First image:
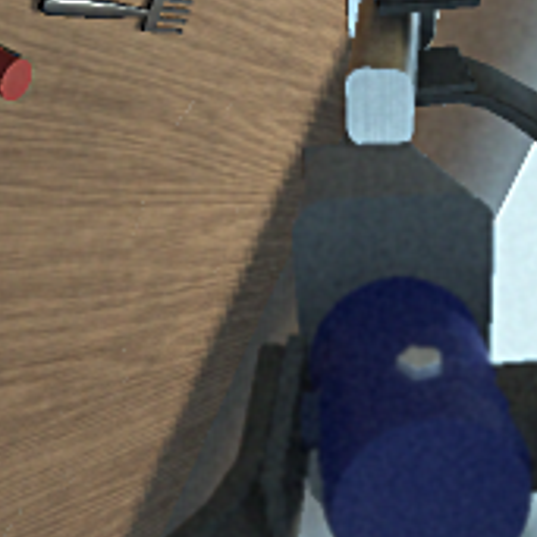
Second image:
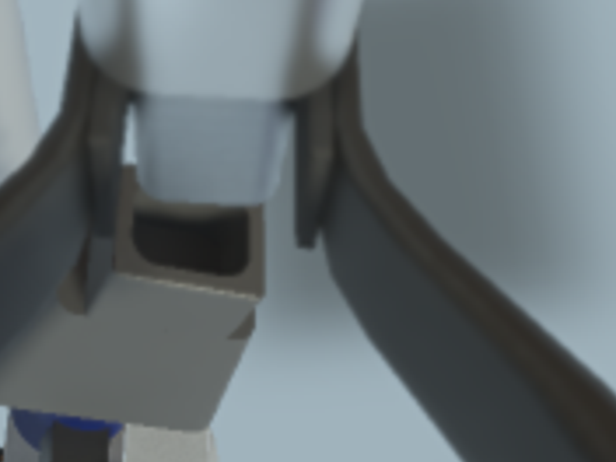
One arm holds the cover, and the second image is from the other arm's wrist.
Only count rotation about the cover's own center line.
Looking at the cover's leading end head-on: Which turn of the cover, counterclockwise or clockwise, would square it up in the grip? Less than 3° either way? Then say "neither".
neither
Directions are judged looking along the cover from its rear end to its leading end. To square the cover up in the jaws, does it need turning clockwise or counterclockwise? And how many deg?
2° clockwise
